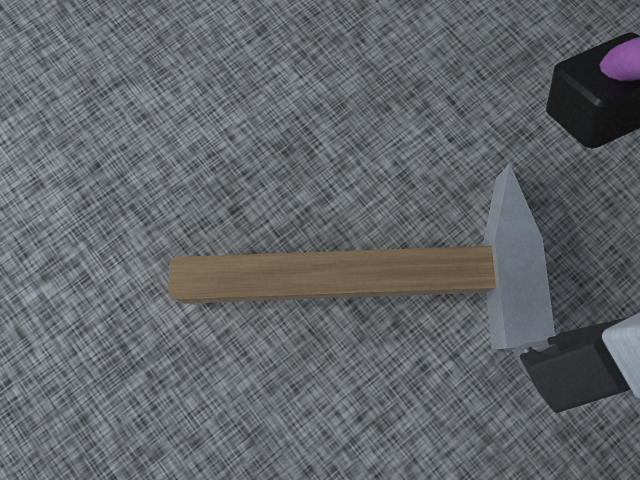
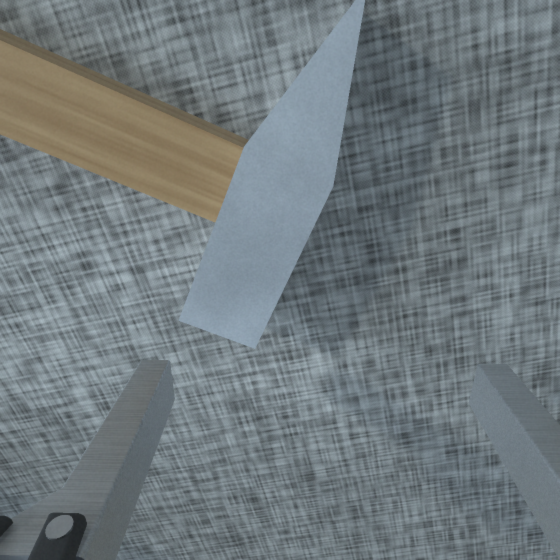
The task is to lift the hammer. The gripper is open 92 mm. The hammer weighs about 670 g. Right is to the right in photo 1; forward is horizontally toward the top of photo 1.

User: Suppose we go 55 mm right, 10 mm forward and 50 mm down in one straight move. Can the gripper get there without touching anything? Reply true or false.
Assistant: false
